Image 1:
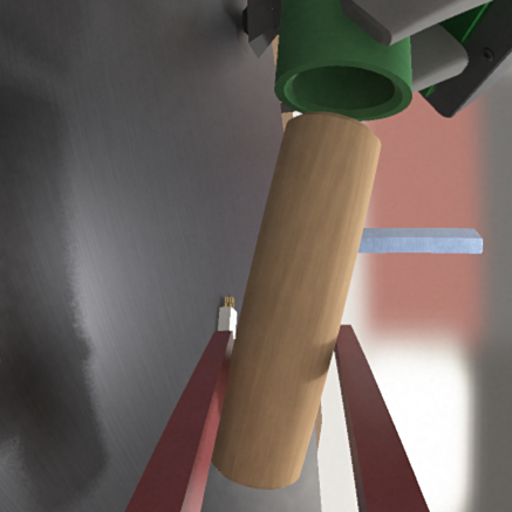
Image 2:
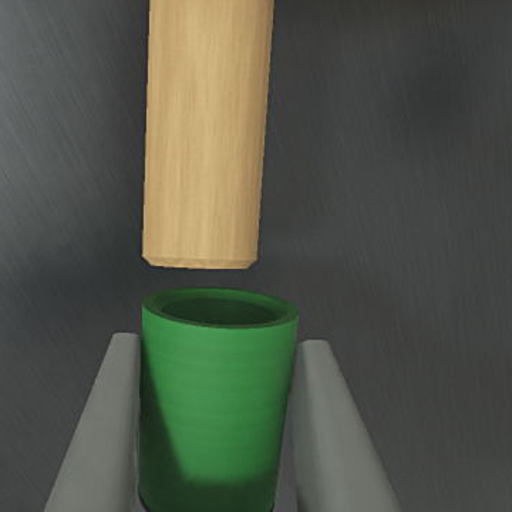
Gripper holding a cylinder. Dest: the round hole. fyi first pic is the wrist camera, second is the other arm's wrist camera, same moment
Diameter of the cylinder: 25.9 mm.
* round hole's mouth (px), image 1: [343, 95]
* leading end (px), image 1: [334, 130]
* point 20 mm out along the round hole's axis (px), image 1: [340, 163]
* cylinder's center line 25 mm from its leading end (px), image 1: [314, 215]
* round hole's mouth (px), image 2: [219, 304]
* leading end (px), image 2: [198, 266]
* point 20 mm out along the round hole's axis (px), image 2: [226, 216]
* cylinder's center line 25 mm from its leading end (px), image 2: [204, 152]
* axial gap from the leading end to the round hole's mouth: 8.5 mm
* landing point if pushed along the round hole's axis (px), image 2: [196, 302]
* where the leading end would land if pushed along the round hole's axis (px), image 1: [335, 102]
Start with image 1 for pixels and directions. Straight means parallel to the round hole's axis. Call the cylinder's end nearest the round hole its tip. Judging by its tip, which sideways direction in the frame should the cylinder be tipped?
Left
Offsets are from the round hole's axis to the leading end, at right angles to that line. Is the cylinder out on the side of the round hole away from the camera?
Yes
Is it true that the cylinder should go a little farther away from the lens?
No
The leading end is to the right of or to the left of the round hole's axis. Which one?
left
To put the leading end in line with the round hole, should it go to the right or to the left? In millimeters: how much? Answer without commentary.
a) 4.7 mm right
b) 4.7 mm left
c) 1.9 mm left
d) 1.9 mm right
d
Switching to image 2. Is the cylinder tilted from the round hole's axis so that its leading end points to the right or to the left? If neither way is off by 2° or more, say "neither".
neither
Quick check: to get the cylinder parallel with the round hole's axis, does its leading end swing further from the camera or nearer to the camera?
further
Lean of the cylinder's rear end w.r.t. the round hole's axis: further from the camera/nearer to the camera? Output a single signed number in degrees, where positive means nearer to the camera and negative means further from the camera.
-9.3
